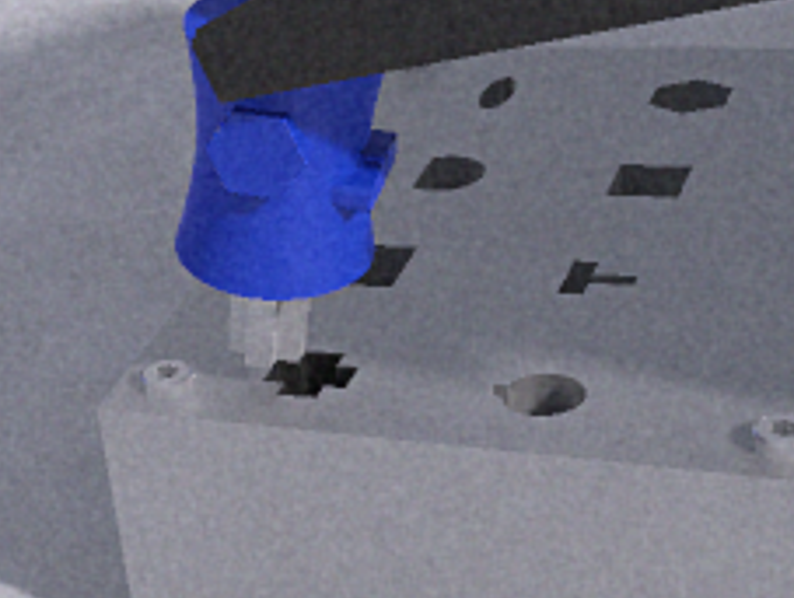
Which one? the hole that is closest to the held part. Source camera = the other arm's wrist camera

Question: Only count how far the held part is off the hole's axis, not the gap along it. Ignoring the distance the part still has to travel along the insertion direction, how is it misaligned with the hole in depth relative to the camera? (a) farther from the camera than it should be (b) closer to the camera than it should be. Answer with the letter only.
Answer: a
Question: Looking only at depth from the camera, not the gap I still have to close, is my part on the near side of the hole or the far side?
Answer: It's on the far side.
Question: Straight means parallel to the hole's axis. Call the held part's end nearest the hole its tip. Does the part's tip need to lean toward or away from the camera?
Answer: It needs to lean toward the camera.
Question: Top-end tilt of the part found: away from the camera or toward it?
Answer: The top end is tilted 4.2° toward the camera.
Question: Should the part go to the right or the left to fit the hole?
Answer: It should go to the right.
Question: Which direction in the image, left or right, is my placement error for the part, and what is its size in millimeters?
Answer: Left, 4.0 mm
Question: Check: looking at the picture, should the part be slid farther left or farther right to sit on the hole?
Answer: Farther right
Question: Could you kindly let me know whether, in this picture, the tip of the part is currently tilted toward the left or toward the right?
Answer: The tip is tilted toward the left.
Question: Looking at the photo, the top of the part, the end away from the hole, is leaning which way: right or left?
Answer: right
